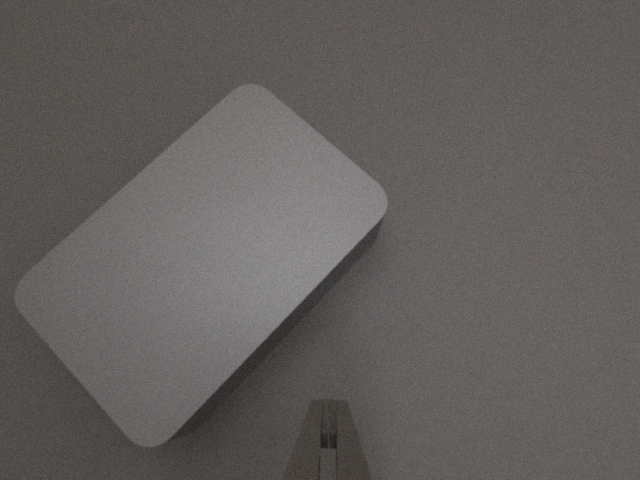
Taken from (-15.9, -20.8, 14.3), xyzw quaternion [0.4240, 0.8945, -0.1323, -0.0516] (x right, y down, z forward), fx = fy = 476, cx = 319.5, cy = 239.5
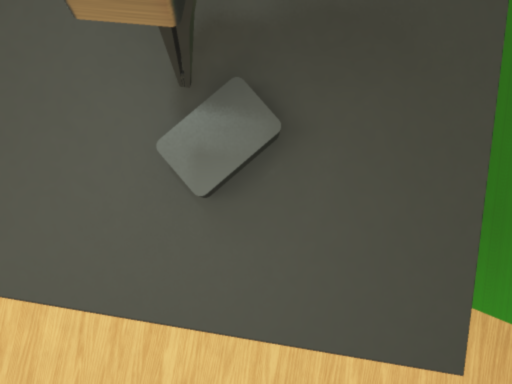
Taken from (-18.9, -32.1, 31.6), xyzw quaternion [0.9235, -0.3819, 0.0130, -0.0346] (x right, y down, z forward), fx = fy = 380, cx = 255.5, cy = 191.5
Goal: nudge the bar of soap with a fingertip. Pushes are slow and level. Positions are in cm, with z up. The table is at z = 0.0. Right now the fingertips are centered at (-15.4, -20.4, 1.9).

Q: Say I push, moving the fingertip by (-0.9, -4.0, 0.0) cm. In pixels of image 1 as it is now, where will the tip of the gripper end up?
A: (232, 278)

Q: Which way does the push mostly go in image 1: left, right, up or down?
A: up

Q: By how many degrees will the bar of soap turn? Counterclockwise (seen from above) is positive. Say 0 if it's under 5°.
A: 0

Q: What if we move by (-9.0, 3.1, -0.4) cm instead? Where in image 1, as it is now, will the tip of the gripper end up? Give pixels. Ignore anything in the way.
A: (615, 217)

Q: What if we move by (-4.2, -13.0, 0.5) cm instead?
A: (86, 12)

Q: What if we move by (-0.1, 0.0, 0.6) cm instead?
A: (333, 402)

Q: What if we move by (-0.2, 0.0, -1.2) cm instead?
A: (333, 398)
